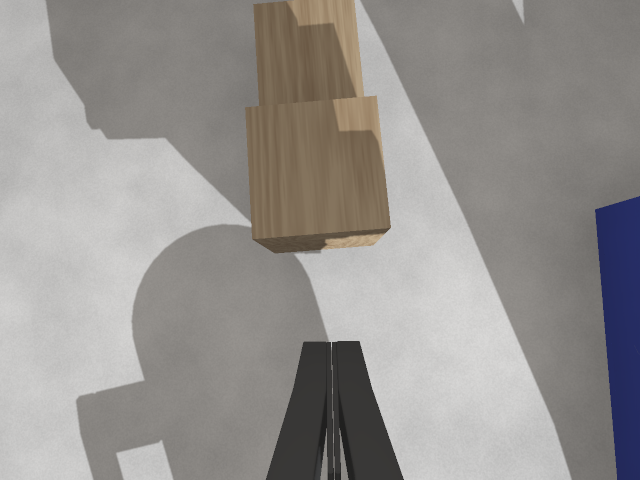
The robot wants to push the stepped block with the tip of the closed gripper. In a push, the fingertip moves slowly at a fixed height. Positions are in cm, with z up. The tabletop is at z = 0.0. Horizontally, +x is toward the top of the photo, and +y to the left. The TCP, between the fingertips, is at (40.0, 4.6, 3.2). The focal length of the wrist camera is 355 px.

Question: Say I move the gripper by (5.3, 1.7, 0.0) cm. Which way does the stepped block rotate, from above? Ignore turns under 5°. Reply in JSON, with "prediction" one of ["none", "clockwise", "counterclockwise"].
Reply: {"prediction": "clockwise"}

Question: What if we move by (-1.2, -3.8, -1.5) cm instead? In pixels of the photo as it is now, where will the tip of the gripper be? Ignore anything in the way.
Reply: (439, 385)
